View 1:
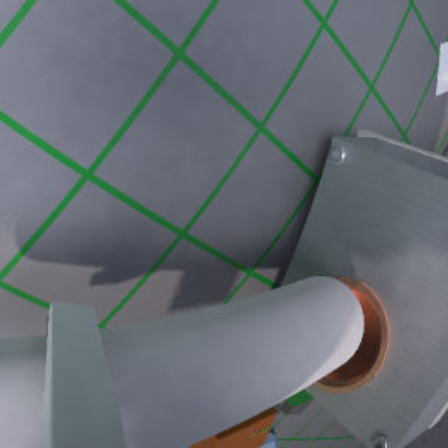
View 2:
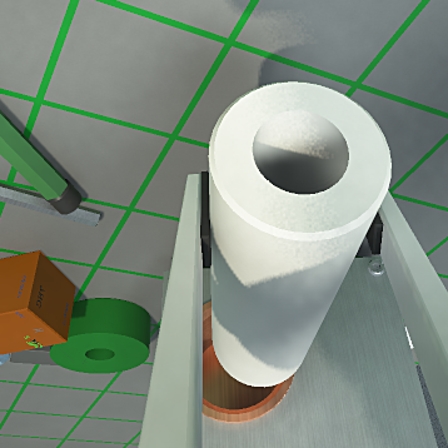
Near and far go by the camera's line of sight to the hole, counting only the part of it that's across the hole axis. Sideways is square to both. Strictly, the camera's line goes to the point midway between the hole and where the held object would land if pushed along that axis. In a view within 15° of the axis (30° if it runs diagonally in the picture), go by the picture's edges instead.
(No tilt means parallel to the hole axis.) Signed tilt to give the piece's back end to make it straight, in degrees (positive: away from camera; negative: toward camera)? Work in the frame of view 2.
+9.1°
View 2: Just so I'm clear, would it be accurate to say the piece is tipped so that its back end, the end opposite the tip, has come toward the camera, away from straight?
Yes
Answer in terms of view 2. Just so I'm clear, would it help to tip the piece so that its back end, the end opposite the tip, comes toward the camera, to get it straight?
No
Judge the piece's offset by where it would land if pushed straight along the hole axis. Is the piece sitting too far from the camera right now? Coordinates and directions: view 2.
Yes
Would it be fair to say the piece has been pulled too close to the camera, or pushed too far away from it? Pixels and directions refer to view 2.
pushed
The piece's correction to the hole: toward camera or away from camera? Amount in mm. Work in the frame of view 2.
Toward camera, 0.7 mm.
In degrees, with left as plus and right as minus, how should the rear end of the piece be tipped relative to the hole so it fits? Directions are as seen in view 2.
+2.9°
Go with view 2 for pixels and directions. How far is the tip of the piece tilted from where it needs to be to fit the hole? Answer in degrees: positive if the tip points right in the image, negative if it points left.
-2.9°
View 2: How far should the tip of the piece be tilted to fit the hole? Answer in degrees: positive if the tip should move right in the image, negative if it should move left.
+2.9°
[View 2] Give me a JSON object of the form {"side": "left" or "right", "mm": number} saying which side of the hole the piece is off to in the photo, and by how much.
{"side": "right", "mm": 9.3}
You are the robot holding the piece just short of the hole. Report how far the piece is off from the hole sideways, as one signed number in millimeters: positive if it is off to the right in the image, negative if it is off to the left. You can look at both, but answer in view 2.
+9.3 mm
